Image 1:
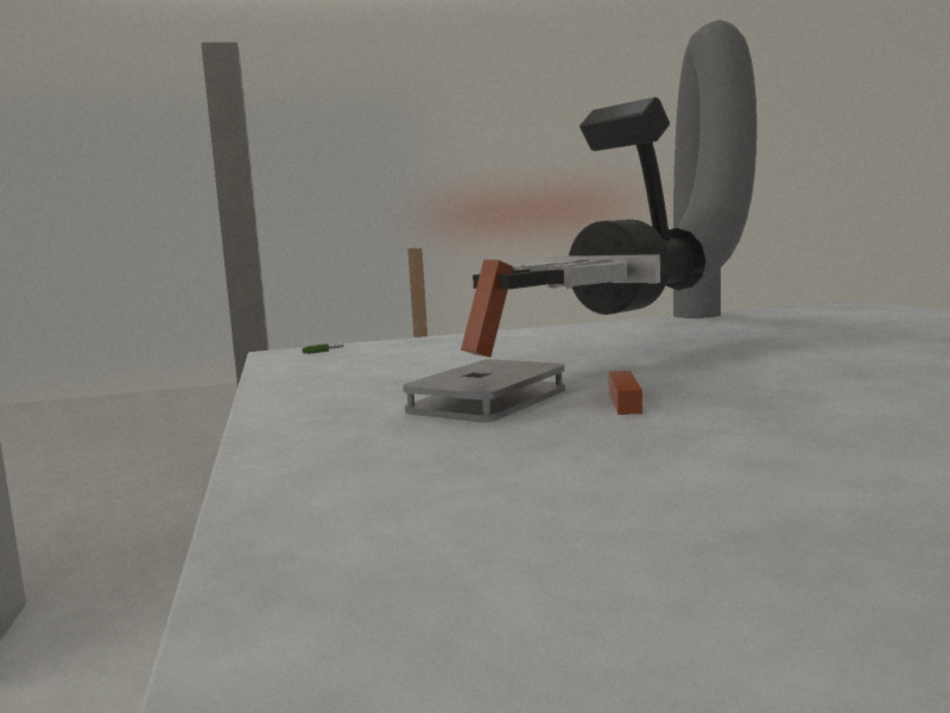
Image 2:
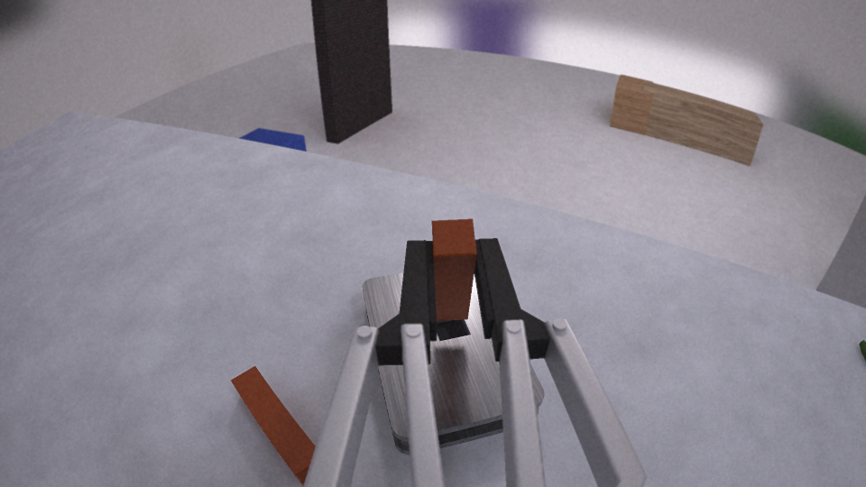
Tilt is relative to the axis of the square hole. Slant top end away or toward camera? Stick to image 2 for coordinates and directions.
away
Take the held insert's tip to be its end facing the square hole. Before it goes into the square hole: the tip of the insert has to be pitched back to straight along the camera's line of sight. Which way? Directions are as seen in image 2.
Toward the lens
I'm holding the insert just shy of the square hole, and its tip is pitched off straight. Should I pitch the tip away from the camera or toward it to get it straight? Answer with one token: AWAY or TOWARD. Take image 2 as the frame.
TOWARD
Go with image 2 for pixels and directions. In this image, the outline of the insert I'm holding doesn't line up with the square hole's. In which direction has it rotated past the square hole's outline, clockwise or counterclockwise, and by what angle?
Clockwise, 13°.
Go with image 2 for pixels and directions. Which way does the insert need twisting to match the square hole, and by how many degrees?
Counterclockwise, 13°
